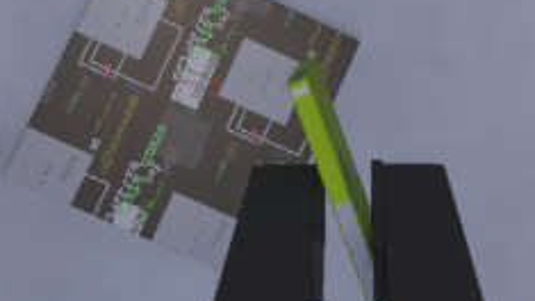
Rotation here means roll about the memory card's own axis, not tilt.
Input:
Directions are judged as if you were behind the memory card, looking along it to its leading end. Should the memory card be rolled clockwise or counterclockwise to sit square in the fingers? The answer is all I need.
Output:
Clockwise
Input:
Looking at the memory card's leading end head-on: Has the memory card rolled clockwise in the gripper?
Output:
Yes
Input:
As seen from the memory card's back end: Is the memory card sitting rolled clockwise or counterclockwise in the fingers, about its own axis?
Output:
Counterclockwise
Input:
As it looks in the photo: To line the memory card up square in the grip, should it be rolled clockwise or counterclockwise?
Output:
Clockwise
